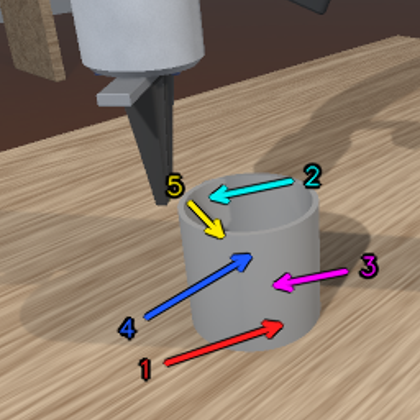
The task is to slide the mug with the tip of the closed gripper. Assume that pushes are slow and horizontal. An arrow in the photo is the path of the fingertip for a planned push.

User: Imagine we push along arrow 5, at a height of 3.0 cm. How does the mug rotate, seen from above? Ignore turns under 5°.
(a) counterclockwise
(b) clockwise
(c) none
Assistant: c
